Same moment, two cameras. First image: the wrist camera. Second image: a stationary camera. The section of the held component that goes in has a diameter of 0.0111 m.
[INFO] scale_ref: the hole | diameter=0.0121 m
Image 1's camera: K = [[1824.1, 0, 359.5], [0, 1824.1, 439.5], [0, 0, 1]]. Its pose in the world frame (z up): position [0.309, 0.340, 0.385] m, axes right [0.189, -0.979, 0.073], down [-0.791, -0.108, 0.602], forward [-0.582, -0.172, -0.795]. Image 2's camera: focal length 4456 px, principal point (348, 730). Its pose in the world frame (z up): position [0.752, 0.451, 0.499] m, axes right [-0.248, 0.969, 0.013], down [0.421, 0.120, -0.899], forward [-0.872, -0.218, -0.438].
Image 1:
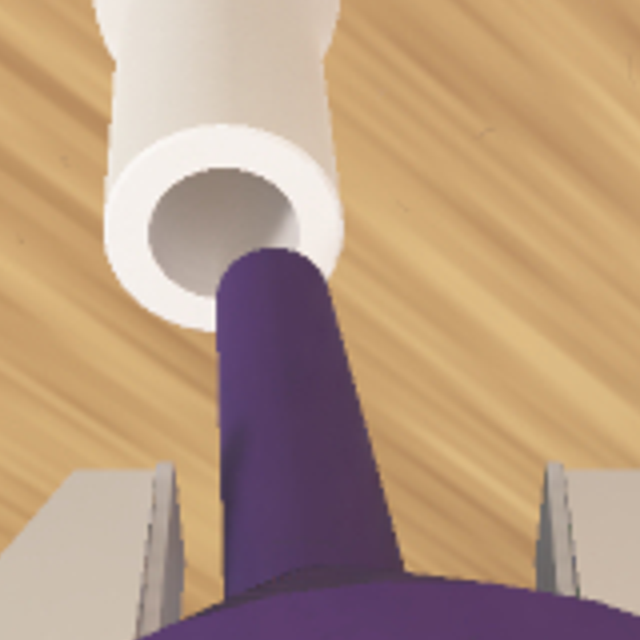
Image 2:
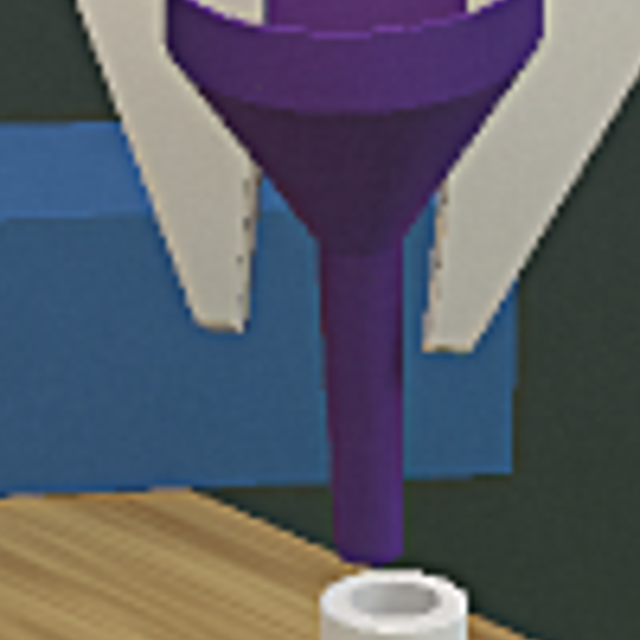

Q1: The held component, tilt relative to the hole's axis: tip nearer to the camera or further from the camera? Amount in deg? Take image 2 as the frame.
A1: Further, 7.3 degrees
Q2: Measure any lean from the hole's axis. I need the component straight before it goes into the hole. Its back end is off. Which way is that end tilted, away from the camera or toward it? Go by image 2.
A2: Toward the camera.
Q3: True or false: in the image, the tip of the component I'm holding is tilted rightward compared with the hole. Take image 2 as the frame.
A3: True
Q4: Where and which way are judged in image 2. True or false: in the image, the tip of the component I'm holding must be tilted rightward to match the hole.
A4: False
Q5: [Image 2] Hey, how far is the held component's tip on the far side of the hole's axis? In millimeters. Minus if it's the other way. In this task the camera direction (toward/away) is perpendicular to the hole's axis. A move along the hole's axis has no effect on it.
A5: 3
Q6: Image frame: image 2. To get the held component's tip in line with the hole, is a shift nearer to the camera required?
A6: Yes
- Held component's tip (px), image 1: (272, 299)
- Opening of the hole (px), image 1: (224, 235)
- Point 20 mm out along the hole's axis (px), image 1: (228, 380)
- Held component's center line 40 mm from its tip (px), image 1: (315, 590)
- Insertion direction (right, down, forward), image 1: [-0.07, -0.60, 0.80]
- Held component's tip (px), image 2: (368, 549)
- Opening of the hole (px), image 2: (394, 599)
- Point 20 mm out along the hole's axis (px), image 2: (397, 457)
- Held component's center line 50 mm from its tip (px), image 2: (358, 203)
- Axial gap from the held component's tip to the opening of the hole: 6 mm
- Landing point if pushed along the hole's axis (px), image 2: (367, 591)
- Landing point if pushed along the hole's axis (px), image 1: (270, 259)
